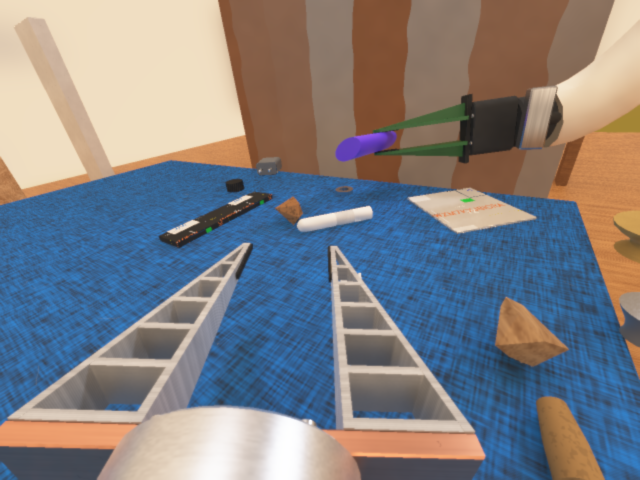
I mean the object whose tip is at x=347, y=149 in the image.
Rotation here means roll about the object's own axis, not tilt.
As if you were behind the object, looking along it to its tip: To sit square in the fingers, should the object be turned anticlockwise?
Yes
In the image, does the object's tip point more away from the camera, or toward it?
Toward
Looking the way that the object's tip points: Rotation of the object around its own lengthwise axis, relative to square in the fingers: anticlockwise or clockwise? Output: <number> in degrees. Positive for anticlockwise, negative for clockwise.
-26
